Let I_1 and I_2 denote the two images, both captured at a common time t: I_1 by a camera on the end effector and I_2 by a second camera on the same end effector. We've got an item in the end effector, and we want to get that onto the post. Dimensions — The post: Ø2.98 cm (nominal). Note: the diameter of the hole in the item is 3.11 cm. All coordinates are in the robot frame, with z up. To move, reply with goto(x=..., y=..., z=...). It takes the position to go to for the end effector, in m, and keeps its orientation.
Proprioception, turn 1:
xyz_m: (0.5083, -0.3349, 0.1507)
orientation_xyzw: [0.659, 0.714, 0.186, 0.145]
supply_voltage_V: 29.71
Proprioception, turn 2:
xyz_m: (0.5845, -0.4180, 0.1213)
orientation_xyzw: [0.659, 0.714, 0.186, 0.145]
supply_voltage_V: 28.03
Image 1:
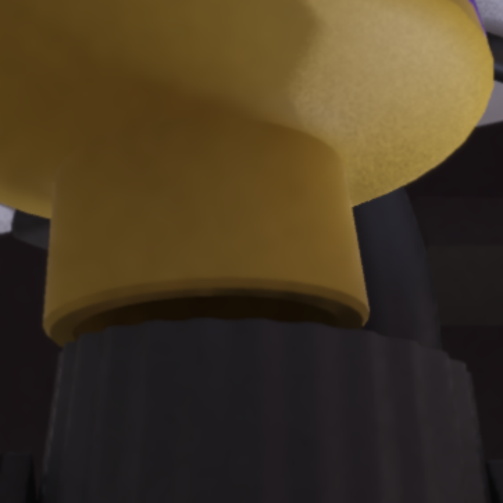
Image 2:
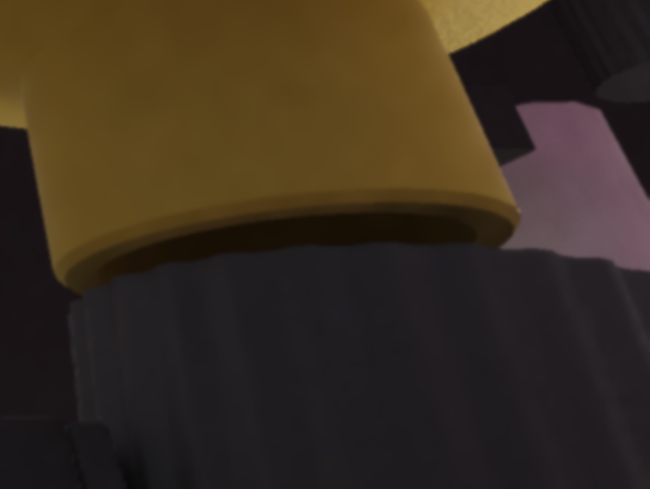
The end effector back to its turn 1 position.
goto(x=0.5083, y=-0.3349, z=0.1507)
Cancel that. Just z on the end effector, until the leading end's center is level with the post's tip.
goto(x=0.5845, y=-0.4180, z=0.1182)
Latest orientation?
[0.659, 0.714, 0.186, 0.145]
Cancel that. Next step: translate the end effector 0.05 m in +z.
goto(x=0.5845, y=-0.4180, z=0.1713)
